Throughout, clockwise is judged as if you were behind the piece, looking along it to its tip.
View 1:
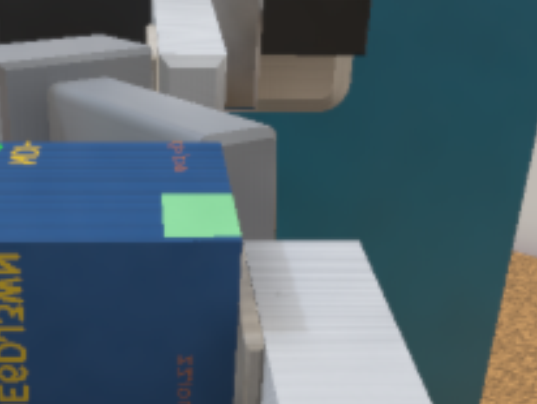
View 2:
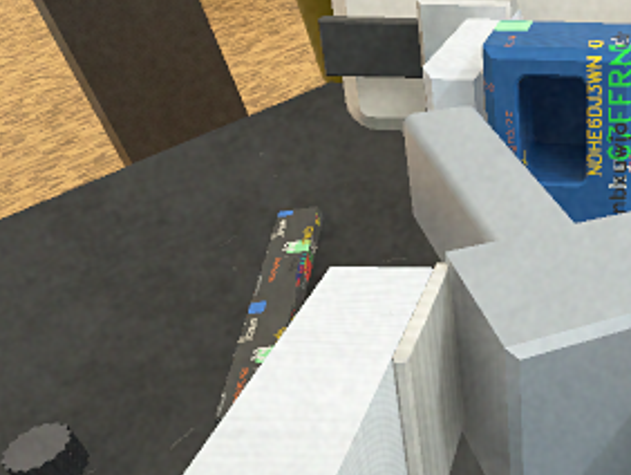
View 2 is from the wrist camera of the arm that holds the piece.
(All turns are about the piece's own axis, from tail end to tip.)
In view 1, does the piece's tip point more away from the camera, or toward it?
Toward

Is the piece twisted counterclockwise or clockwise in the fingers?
Clockwise

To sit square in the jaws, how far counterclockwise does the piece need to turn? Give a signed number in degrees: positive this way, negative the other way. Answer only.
2
